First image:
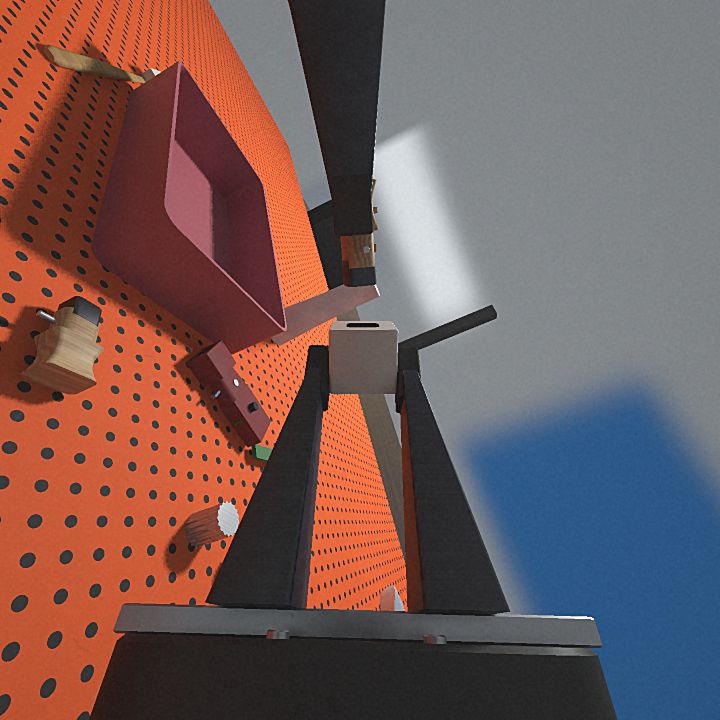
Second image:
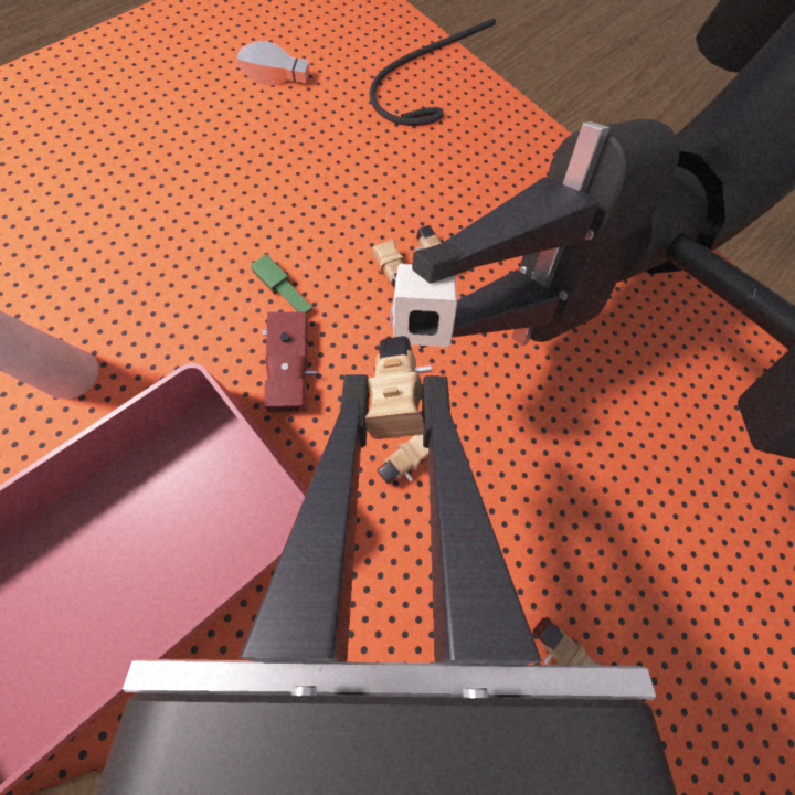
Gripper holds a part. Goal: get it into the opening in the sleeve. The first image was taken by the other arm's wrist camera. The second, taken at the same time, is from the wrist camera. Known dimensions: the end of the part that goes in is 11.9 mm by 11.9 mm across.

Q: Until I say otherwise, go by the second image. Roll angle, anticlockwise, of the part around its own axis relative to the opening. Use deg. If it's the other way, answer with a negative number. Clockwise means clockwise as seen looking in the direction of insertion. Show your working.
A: Across its tip, its midline runs from [382, 349] to [410, 345]
Matched to the opening, that would run from [382, 347] to [410, 347]
So it's rolled about 13° anticlockwise
Answer: 13
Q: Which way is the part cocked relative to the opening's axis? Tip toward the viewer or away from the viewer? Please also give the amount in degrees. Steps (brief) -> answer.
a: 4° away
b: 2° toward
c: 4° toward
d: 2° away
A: If it were straight, the part would be seen about 42° from end-on
It's seen about 46° from end-on
Its rear end leans 46 - 42 = 4° away from the viewer, so its tip points toward the viewer
Answer: c
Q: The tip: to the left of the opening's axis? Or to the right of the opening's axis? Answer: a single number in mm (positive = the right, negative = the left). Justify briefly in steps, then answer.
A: Tip at [396, 347], opening at [423, 323]
Gap along the axis ≈ 15.0 mm
Pushed straight in, it lands at [399, 323]
Its miss has a component of 24.5 px to the left
Scale that way ≈ 2.38 px/mm
Offset = 24.5 / 2.38 = 10.3 mm
Answer: -10.3
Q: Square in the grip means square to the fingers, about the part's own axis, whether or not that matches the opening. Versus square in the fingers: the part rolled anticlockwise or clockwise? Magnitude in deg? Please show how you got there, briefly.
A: Across its tip, its midline runs from [382, 349] to [410, 345]
Square in the fingers, that would run from [382, 347] to [410, 347]
So it's rolled about 13° anticlockwise
Answer: Anticlockwise, 13°
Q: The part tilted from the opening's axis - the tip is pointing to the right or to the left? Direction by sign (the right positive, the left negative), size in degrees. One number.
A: -4
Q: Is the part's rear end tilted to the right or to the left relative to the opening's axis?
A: Right
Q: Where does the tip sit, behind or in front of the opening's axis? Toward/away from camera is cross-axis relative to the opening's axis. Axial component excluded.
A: Behind
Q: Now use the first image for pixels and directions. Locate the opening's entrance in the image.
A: [362, 325]
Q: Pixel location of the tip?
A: [359, 285]
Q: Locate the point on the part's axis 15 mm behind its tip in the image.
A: [357, 246]
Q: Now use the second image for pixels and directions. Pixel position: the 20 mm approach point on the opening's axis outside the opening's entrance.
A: [422, 355]
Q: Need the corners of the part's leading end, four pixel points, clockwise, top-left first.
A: [379, 339], [407, 335], [413, 354], [386, 358]
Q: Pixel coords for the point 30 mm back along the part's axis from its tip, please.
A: [395, 409]
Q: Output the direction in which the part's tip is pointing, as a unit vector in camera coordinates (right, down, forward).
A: [0.01, -0.80, 0.60]
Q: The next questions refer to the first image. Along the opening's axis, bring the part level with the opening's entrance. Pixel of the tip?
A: [359, 321]
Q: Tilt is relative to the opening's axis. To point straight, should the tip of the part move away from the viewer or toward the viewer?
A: toward
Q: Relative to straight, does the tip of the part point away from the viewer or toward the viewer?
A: away
